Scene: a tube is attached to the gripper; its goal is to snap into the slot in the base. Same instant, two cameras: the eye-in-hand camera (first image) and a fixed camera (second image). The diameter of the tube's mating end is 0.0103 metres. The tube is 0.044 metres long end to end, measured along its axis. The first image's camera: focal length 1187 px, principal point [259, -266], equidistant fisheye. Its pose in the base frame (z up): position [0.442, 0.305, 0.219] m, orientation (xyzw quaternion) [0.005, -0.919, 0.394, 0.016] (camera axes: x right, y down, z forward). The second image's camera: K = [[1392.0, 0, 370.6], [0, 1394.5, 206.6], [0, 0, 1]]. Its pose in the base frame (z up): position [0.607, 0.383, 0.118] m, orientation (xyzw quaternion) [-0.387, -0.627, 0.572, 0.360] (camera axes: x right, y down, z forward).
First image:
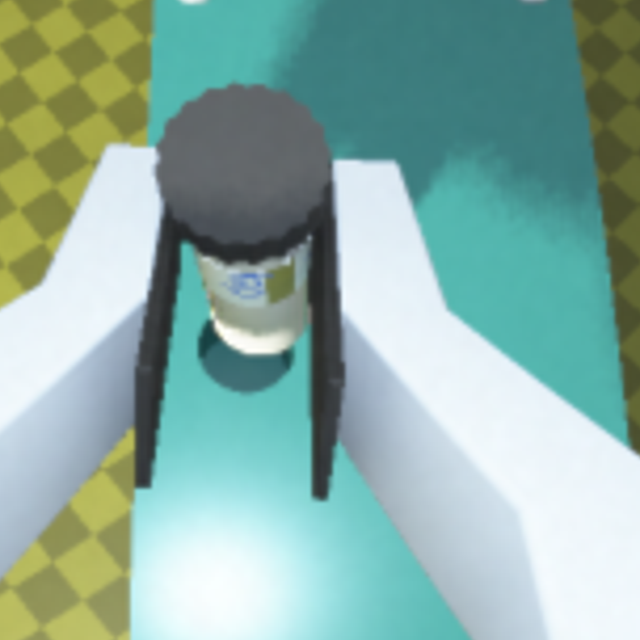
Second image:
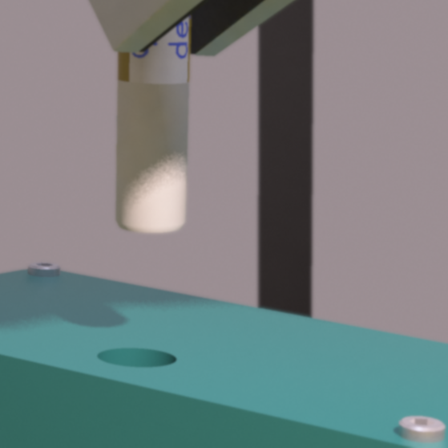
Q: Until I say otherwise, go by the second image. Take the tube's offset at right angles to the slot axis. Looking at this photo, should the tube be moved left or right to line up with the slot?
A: It should be moved left.
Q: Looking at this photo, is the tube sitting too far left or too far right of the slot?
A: It's sitting too far right.
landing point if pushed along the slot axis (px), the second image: [142, 356]
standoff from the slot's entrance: 19.6 mm
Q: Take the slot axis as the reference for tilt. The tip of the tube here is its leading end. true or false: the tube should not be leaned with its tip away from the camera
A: true
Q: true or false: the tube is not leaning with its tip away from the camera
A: false
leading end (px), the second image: [150, 226]
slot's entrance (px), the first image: [246, 346]
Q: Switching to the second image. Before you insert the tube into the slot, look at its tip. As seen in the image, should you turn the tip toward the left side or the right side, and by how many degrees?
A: The left side, 3 degrees
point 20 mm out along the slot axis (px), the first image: [251, 308]
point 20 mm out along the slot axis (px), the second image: [146, 224]
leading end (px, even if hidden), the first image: [262, 310]
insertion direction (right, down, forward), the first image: [-0.03, 0.66, 0.75]
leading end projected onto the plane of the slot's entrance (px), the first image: [256, 347]
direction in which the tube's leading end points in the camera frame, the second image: [-0.05, 0.98, 0.18]
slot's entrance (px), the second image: [137, 357]
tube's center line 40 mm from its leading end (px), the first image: [245, 181]
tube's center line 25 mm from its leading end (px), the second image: [153, 56]
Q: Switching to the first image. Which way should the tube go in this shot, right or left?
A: It should go left.
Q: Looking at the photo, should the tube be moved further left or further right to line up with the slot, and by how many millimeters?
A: Further left, 1.2 mm
